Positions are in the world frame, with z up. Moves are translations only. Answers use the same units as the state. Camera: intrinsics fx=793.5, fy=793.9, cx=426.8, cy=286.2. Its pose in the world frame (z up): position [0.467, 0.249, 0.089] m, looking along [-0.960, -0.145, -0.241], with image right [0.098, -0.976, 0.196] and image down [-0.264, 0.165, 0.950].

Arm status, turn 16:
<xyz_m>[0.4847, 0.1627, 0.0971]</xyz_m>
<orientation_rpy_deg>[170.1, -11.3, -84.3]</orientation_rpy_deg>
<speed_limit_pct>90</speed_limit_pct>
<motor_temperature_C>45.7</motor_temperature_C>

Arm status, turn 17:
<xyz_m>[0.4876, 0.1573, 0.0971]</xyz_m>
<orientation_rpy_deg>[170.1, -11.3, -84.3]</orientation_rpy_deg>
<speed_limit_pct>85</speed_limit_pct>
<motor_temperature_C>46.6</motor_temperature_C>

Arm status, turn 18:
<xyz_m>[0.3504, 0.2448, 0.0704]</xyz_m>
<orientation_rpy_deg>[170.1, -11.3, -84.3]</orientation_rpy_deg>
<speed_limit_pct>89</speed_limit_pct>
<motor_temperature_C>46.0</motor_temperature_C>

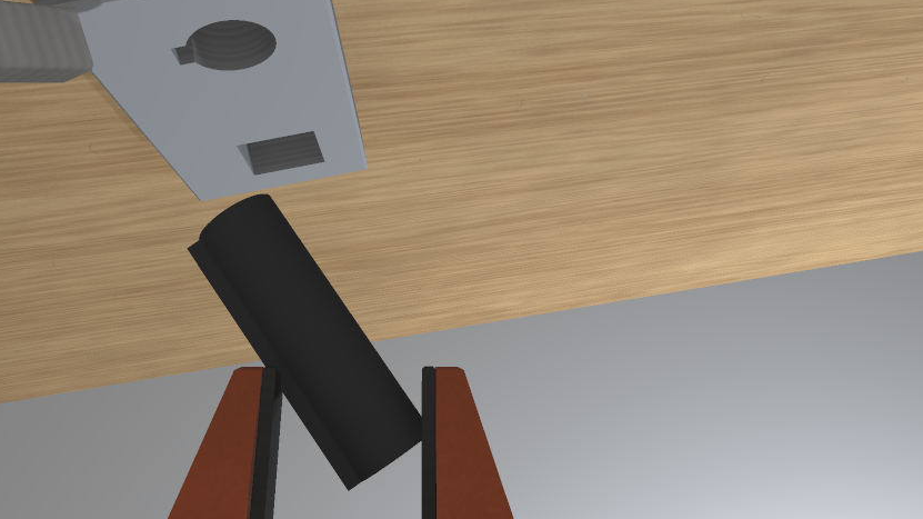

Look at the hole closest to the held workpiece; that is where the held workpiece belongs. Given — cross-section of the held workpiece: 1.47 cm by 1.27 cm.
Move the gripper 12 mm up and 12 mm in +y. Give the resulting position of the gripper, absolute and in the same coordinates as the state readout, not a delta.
[0.3504, 0.2568, 0.0824]
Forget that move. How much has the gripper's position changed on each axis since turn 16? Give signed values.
[-0.1343, 0.0821, -0.0267]
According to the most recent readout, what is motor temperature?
46.0 C
